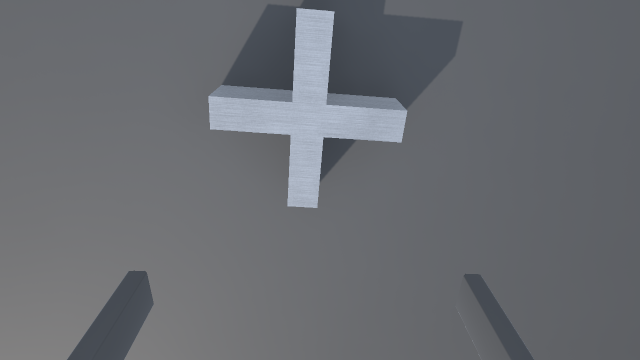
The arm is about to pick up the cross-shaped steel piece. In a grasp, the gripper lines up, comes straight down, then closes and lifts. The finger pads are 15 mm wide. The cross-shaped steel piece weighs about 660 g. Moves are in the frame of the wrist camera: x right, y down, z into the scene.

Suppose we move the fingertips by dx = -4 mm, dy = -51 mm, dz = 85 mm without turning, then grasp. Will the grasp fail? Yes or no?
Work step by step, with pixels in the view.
Open fingertips: [213, 154] and [396, 158]
Their height above the table: 7 mm
Way in: clear.
The fingers overlap it by 21 mm from their tips.
Width at the pads: 17 mm
Once gripped, the pads press on it head-on.
Weight: about 660 g
Center of mass: [308, 112], 28 mm horizontally from the middle of where it's gripped
The pads can hold that.
Answer: No
